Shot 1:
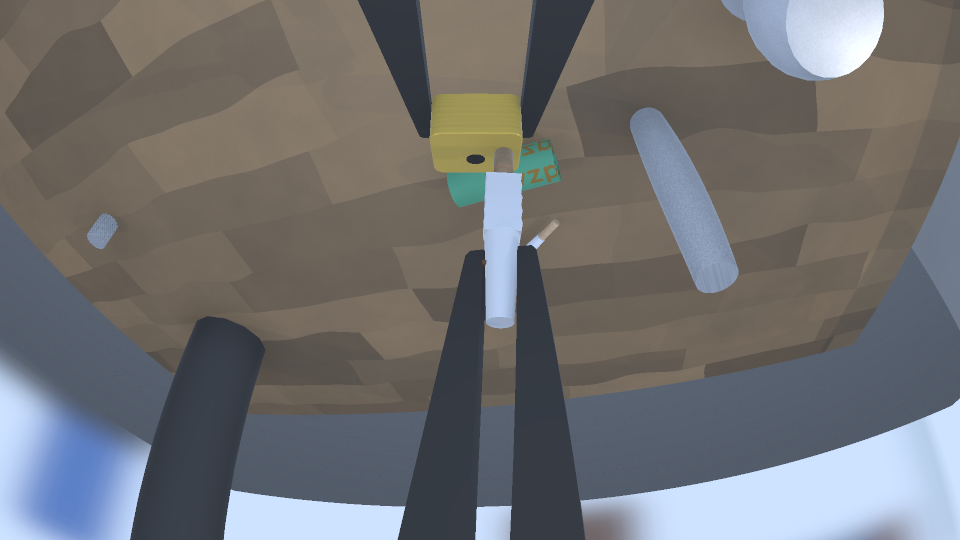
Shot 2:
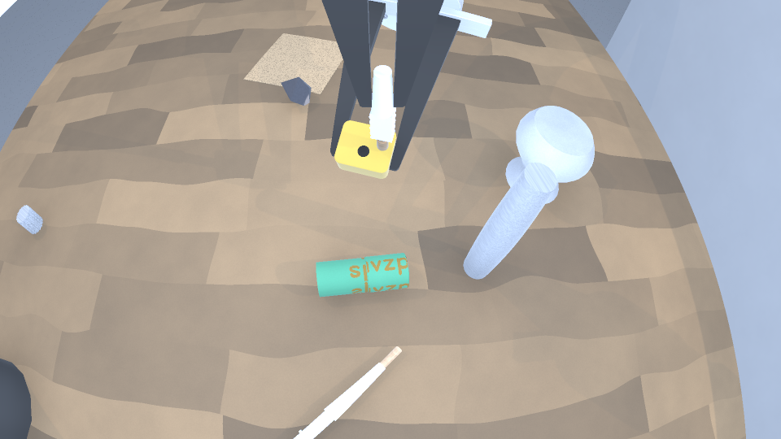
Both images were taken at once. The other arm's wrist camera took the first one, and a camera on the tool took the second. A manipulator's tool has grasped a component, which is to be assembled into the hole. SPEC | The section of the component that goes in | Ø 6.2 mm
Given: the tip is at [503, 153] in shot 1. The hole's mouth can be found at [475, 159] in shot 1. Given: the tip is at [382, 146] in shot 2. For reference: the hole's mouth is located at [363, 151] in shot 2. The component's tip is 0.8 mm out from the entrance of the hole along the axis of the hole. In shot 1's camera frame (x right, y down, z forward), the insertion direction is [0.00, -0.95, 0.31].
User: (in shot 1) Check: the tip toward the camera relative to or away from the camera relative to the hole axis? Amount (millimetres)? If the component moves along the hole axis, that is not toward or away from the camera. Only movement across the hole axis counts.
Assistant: 4.7 mm toward

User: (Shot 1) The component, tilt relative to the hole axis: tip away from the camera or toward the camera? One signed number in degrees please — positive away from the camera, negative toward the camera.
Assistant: 12.7

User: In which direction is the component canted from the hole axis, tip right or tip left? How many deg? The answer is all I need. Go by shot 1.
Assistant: 2.4 deg right

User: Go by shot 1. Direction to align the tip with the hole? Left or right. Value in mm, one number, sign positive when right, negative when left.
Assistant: -9.3
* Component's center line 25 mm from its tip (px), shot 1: [502, 213]
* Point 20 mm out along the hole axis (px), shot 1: [475, 212]
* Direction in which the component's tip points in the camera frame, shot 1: [0.05, -0.86, 0.51]
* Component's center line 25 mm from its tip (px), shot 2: [382, 119]
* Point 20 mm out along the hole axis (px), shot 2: [361, 139]
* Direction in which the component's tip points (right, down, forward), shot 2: [-0.01, 0.31, 0.95]
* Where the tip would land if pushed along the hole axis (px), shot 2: [382, 146]
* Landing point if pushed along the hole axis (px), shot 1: [503, 151]

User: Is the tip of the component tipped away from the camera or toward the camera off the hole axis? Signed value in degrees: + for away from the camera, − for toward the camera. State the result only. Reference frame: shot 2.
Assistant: -12.8

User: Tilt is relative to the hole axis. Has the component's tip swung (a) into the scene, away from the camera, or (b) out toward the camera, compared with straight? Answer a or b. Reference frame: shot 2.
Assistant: b
